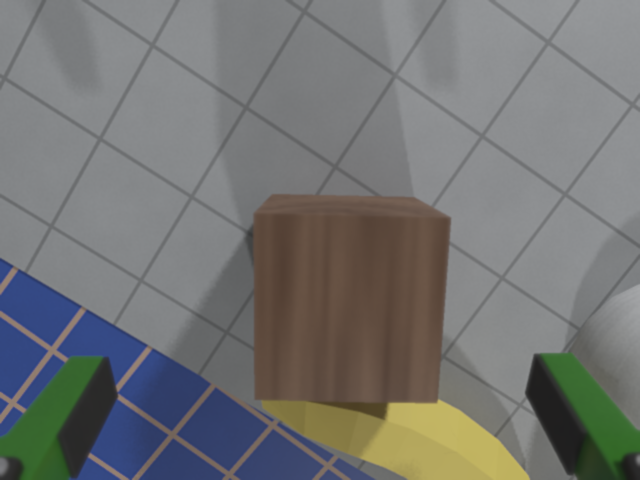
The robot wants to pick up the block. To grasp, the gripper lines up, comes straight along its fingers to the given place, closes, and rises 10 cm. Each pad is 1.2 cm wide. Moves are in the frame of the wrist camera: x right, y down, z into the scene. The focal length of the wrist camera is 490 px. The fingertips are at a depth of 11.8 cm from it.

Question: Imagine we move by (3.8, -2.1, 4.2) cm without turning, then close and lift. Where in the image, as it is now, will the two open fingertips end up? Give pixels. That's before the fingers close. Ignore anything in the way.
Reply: (284, 275) and (590, 273)

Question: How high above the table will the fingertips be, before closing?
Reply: 1.2 cm

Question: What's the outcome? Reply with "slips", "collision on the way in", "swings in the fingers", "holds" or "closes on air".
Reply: collision on the way in

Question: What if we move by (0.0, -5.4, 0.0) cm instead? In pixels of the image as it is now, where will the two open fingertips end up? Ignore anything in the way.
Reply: (114, 154) and (528, 151)

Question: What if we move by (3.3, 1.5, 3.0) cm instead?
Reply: (265, 399) and (597, 397)

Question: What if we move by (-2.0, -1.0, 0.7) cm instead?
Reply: (47, 330) and (439, 328)

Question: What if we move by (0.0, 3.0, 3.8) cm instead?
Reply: (164, 437) and (477, 435)

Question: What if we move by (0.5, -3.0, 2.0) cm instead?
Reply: (161, 248) and (516, 246)
